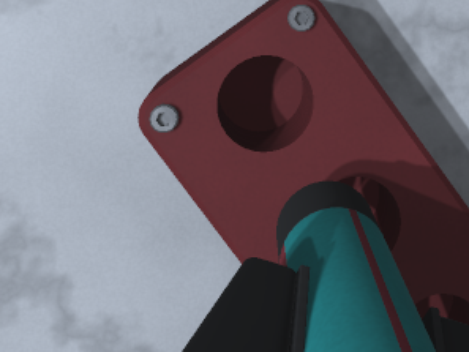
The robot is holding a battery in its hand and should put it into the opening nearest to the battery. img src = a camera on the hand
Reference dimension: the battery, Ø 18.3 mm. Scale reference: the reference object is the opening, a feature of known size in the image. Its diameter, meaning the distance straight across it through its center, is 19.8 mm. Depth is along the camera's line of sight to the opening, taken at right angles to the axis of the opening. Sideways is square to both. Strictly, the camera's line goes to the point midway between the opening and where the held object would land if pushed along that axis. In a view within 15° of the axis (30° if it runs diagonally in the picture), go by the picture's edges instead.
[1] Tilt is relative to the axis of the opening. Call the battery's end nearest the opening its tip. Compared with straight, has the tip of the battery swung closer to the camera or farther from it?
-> closer
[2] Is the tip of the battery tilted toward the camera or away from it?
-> toward
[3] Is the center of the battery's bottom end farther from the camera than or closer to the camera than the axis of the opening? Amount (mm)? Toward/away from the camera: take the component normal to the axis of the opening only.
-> 8 mm closer
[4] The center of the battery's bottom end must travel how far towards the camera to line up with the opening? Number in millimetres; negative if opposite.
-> -8
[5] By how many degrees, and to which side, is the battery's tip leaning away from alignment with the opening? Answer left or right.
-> 3 degrees, right
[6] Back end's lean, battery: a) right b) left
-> b
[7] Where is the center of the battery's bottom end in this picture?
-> (325, 228)
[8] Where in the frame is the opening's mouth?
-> (354, 224)
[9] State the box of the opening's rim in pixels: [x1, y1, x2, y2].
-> [307, 176, 400, 272]
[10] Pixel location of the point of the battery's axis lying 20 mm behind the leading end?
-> (339, 281)
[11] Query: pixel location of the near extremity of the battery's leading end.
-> (304, 185)
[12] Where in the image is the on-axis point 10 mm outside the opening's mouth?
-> (364, 241)
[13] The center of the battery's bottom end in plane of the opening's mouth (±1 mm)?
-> No
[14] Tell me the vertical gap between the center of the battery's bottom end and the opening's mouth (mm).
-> 14
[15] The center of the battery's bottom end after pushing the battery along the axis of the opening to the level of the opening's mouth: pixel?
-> (315, 204)
